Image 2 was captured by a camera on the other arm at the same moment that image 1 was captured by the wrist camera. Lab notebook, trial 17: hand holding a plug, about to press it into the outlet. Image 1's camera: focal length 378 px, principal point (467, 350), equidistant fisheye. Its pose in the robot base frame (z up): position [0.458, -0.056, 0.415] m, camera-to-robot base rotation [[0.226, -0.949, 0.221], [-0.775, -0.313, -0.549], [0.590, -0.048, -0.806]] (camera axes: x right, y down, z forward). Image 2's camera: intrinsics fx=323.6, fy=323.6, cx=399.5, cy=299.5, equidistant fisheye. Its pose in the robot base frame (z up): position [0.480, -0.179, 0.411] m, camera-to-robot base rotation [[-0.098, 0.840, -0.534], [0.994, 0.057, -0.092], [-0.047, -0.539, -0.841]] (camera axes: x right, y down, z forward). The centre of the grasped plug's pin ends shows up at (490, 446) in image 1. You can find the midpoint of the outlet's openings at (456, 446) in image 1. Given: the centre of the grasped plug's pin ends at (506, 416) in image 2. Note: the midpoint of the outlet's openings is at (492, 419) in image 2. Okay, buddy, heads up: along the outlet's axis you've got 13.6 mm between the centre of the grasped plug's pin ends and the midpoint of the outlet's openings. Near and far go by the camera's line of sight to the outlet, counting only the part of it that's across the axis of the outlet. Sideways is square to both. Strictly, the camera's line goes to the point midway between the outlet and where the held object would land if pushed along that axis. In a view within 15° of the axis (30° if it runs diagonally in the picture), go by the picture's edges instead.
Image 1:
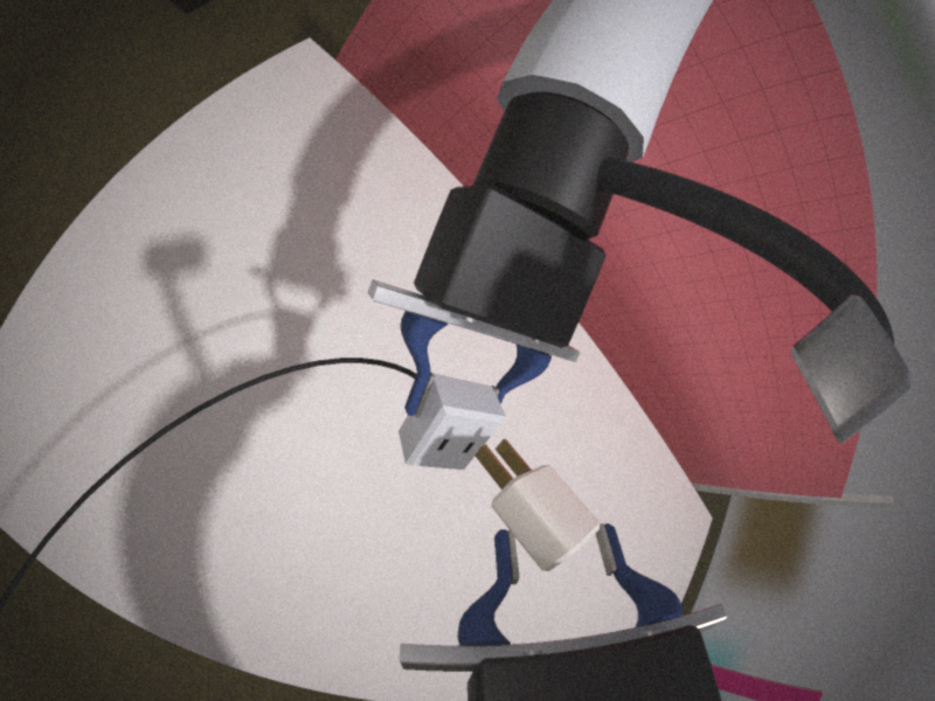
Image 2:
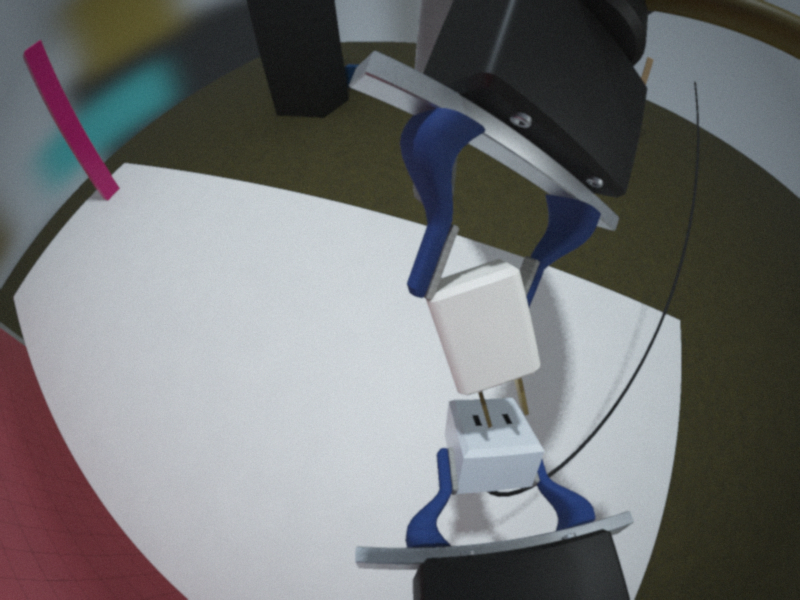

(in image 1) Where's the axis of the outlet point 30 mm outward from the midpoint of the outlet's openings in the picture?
(476, 506)
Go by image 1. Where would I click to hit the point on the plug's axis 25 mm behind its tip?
(531, 496)
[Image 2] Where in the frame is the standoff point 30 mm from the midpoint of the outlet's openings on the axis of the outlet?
(504, 351)
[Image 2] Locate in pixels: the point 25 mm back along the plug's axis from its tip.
(490, 354)
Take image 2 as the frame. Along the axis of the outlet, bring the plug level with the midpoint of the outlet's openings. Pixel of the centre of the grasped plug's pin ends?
(499, 447)
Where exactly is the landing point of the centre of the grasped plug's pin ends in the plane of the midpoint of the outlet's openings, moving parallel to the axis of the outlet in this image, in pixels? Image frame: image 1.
(479, 420)
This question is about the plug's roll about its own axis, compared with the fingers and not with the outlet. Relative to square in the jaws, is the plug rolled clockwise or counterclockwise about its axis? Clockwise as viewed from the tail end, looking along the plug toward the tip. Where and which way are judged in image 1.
clockwise
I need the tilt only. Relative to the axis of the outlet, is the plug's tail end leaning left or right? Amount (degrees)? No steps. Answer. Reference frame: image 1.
16° right
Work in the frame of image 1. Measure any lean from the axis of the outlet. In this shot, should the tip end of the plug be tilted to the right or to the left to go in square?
It should be tilted to the right.
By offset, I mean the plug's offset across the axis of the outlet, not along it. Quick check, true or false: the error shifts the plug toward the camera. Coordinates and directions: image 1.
True
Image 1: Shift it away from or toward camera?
Away
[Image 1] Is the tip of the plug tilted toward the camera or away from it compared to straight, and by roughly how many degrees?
Toward the camera, 15°
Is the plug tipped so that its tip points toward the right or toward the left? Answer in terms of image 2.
Its tip points toward the right.
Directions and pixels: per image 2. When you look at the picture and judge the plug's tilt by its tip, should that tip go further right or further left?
The tip should go further left.
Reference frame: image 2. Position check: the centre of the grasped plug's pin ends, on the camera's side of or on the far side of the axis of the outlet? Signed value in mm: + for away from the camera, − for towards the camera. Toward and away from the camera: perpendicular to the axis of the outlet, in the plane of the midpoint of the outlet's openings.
-17
